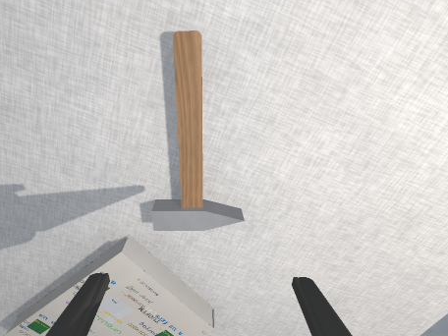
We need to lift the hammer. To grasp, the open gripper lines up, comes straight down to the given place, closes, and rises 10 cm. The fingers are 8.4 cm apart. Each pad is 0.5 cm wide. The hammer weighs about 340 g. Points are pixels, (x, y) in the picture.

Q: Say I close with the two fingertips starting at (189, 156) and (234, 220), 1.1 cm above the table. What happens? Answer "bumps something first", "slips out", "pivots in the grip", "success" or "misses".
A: bumps something first
